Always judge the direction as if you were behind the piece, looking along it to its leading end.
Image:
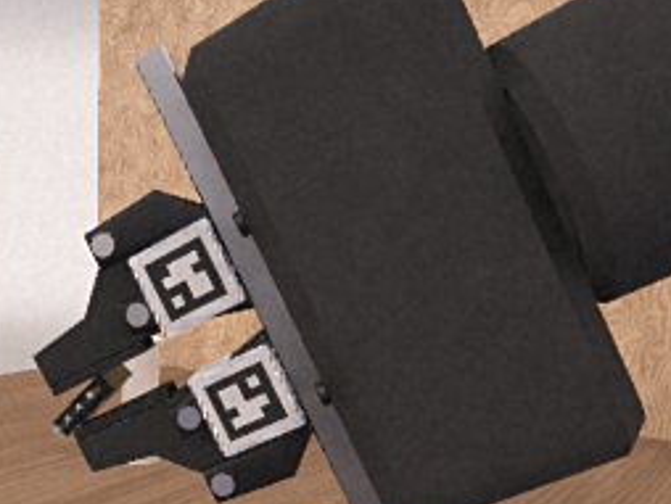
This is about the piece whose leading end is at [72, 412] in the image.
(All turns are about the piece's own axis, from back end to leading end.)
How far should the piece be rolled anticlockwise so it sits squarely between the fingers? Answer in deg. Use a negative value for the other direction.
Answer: 18.9

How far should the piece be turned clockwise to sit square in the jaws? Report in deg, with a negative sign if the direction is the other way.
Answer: -18.9
